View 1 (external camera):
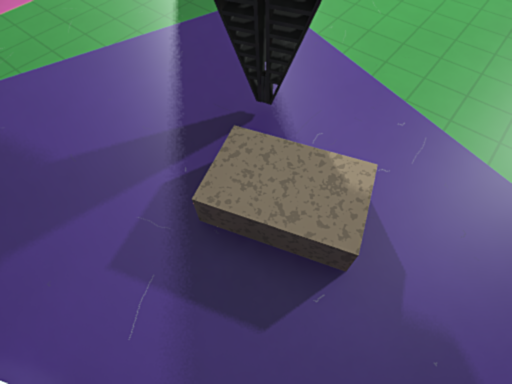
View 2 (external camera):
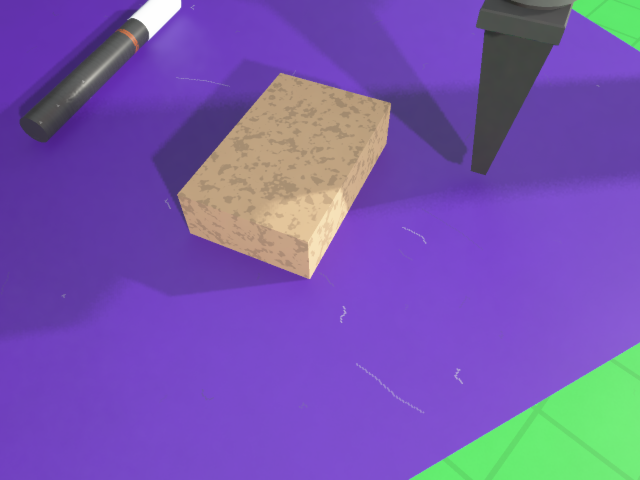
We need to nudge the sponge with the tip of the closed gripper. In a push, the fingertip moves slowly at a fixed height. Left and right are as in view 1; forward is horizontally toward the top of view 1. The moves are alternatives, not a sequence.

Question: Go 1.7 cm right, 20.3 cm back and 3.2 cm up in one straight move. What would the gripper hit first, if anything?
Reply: The sponge

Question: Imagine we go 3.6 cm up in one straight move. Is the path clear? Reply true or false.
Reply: true

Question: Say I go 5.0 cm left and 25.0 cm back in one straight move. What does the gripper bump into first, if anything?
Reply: The sponge
